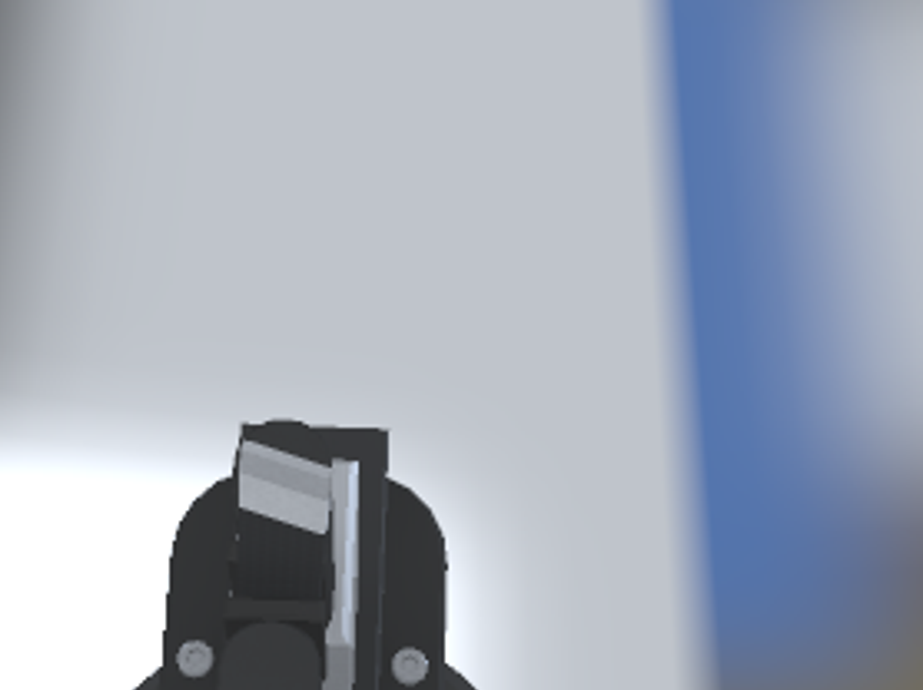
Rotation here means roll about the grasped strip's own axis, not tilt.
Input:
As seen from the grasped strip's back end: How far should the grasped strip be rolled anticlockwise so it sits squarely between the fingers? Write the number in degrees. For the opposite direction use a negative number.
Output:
-18

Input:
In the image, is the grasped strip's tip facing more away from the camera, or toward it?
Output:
Toward
